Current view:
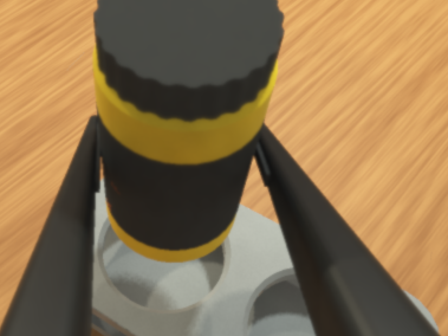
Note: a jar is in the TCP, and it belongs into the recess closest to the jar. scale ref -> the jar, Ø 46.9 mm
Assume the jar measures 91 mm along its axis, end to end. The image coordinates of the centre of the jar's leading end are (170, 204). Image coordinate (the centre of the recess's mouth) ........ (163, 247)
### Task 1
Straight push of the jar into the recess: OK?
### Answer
Yes. It's lined up and straight, so slide it straight in.
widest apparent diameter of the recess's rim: 124 px
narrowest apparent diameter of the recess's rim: 114 px
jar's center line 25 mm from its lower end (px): (174, 167)
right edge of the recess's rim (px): (226, 254)
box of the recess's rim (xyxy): [102, 193, 225, 308]
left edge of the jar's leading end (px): (112, 198)
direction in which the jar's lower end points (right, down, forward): [0.01, 0.59, 0.81]
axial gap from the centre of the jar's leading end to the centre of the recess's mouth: 34.6 mm
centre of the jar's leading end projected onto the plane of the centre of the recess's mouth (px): (166, 245)
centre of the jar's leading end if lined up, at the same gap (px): (167, 206)
